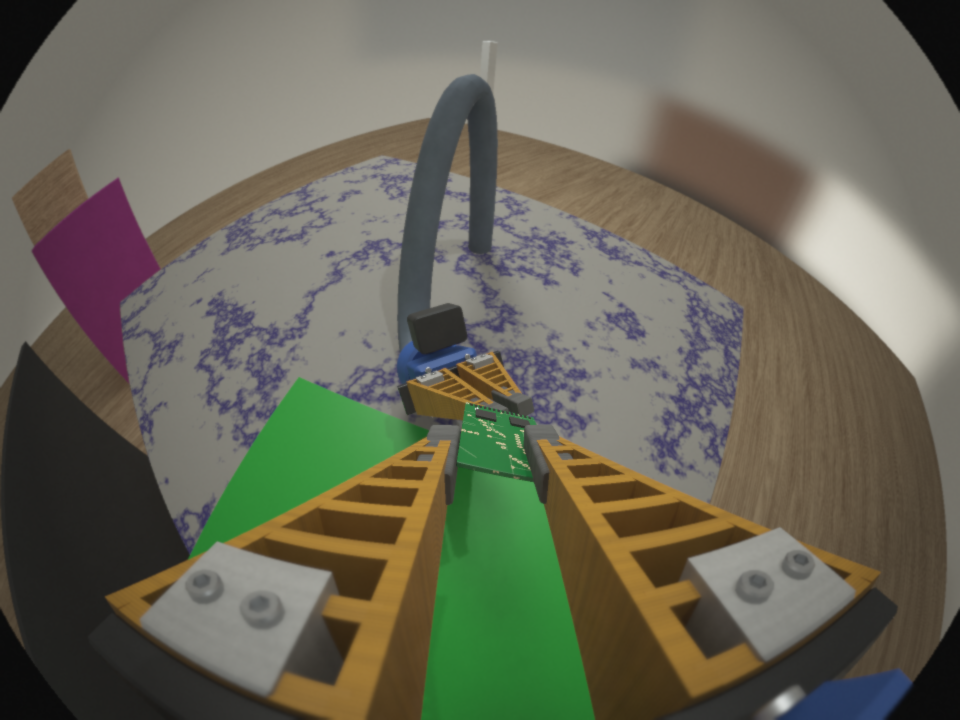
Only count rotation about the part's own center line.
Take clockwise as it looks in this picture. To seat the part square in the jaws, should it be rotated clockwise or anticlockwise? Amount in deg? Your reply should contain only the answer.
Anticlockwise, 13.8 deg
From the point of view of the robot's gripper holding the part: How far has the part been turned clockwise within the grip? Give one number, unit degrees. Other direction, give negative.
13.8
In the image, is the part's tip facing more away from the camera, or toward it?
Away
